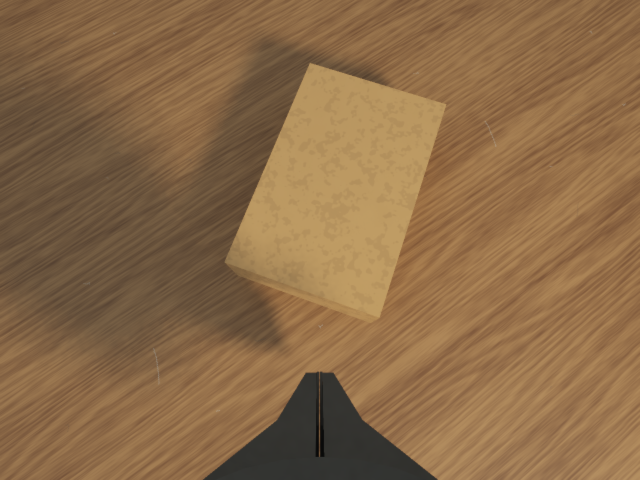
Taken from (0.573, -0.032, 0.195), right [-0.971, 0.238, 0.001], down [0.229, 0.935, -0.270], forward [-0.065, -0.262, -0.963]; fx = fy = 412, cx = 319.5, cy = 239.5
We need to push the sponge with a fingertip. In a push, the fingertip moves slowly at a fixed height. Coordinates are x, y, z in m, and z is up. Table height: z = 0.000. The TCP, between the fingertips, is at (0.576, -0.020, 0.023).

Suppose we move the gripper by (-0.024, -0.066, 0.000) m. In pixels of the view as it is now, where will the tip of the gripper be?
(337, 220)

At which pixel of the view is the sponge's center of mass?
(340, 191)

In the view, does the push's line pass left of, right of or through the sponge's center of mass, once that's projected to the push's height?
Through it

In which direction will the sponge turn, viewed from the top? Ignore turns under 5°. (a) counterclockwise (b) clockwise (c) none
c

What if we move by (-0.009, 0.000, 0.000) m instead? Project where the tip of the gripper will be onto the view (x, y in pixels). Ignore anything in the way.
(342, 382)

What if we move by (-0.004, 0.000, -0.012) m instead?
(327, 384)
